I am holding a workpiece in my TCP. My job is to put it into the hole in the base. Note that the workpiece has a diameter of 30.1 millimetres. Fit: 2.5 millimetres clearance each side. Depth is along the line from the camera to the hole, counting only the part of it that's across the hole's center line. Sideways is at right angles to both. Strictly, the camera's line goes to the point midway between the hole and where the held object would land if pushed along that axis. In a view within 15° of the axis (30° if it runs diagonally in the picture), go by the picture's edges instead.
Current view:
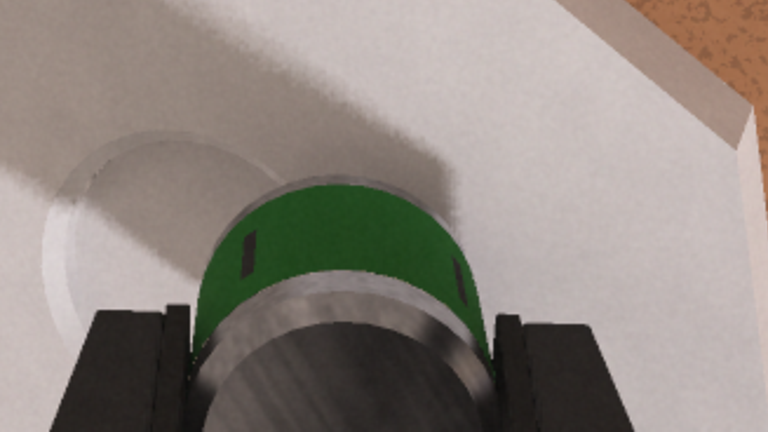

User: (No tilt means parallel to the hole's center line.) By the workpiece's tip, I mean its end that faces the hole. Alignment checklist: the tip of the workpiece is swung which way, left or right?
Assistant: left
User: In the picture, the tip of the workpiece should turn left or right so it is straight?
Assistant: right
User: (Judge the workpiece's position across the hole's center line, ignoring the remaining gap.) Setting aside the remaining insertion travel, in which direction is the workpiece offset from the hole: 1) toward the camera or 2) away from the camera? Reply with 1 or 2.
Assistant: 1
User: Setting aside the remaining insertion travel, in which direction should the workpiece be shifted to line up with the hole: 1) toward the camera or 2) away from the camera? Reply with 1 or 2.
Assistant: 2
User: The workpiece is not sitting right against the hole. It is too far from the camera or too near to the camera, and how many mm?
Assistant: Too near to the camera, by 17.4 mm.
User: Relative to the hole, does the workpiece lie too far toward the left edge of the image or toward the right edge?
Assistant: It lies too far toward the right edge.
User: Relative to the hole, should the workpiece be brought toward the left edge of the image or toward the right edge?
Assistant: It should be brought toward the left edge.
